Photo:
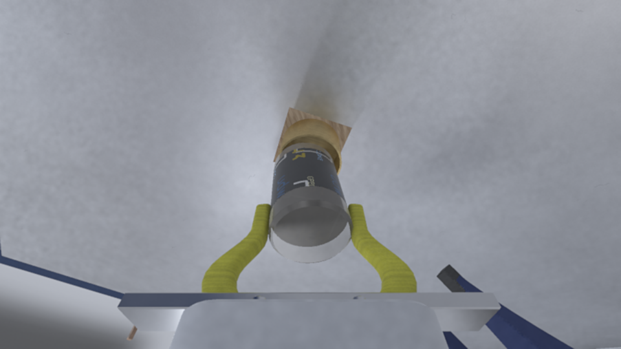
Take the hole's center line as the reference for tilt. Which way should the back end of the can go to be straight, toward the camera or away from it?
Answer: Away from the camera, by 3°.
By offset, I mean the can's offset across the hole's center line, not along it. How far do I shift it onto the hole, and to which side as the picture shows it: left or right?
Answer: 3.4 mm to the right
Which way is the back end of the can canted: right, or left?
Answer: It's canted right.
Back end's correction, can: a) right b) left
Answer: b
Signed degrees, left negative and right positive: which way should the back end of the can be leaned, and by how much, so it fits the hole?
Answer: -6°
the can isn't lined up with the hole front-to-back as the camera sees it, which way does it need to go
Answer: forward, toward the camera
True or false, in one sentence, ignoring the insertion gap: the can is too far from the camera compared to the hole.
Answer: True, it is too far from the camera.
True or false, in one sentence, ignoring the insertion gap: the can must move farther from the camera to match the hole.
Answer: False, it must not move farther from the camera.
